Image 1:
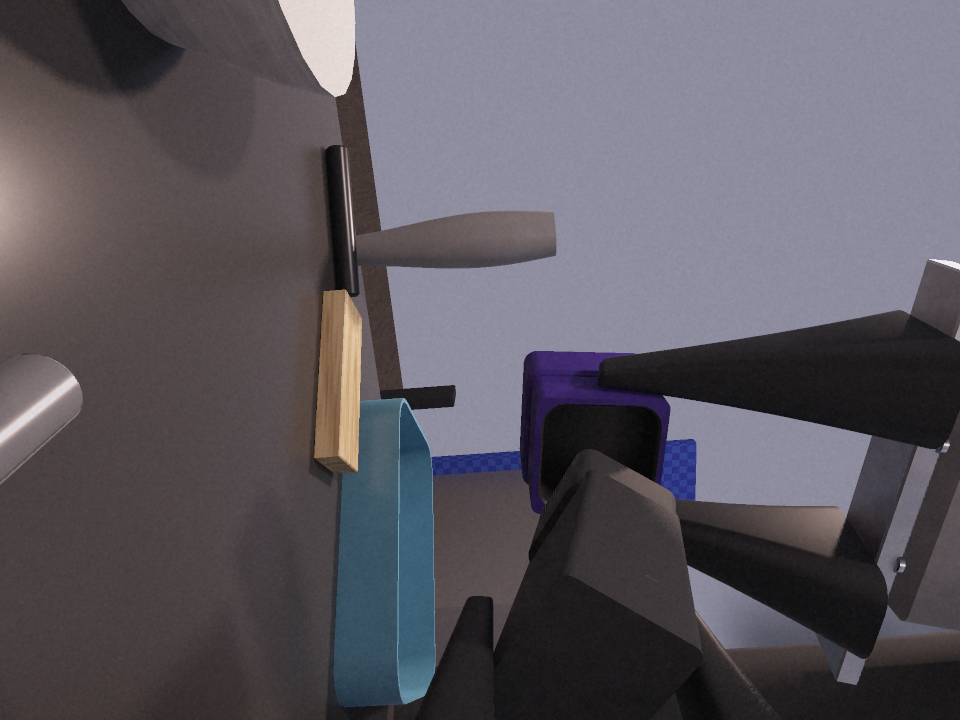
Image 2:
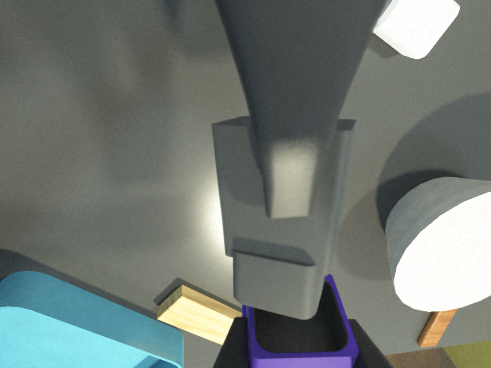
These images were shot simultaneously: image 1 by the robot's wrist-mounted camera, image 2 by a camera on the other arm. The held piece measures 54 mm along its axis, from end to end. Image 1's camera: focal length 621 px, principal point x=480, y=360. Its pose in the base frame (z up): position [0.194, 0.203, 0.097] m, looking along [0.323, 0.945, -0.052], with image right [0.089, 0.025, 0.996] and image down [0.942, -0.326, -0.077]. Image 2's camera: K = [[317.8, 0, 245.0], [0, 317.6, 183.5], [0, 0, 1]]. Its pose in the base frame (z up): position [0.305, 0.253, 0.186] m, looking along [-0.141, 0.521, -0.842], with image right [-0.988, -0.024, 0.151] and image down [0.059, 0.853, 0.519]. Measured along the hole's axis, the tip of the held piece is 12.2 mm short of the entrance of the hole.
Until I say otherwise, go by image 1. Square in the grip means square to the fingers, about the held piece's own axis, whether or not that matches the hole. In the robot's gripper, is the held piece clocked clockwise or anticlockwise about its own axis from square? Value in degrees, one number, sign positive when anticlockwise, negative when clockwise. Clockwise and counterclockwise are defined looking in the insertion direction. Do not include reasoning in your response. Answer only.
-24
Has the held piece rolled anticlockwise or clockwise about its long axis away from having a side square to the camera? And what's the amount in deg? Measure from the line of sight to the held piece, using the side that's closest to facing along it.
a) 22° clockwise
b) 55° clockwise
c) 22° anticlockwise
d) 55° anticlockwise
a
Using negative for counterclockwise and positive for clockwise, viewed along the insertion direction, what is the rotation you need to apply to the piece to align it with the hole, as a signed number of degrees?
-24°
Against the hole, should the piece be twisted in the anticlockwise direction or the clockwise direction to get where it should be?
anticlockwise
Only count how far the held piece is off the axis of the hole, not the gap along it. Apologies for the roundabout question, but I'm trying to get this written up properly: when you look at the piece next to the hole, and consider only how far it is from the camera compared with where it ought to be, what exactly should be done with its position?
Move it closer to the camera
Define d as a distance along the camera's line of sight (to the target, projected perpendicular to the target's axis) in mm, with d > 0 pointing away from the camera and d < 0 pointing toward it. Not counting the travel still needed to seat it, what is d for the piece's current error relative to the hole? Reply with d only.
6.3
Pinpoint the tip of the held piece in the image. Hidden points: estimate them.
x=606, y=506
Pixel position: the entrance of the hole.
x=598, y=459
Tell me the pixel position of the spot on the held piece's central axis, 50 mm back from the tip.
x=583, y=661
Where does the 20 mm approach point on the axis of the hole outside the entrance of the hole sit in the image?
x=613, y=500
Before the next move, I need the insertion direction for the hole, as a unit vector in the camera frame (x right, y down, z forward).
[0.01, -0.33, 0.95]
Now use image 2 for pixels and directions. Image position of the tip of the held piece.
x=281, y=287
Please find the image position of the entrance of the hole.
x=296, y=309
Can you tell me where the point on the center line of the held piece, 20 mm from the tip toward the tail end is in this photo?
x=283, y=233
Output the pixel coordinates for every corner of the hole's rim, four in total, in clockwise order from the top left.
x=252, y=277, x=327, y=276, x=351, y=349, x=258, y=351
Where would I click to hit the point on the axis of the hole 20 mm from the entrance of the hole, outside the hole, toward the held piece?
x=303, y=270
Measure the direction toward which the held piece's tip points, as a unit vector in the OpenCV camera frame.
[0.00, 0.95, 0.30]
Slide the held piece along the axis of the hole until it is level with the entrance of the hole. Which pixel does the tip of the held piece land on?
x=278, y=311
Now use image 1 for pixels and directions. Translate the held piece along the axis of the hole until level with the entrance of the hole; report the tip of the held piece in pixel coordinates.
x=598, y=481
